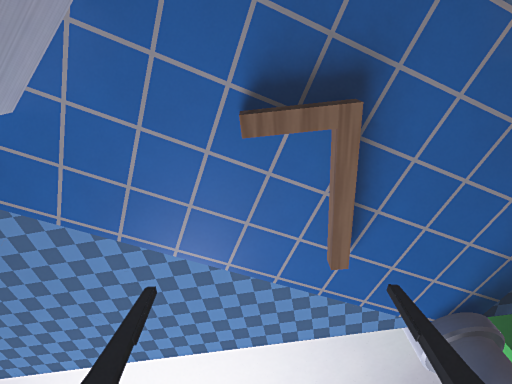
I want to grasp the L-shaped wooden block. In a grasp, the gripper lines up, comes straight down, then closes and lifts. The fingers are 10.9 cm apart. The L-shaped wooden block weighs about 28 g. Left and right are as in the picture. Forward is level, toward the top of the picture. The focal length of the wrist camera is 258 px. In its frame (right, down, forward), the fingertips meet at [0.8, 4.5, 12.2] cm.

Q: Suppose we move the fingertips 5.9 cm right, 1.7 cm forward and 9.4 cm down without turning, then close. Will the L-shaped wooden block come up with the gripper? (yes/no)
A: yes

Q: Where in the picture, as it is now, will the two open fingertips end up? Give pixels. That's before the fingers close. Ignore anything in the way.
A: [270, 173] and [411, 173]

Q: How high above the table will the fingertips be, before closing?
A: 0.6 cm

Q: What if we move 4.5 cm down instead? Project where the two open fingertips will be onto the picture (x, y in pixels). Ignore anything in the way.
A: [180, 231] and [353, 230]

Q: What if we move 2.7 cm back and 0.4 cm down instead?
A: [168, 320] and [371, 317]
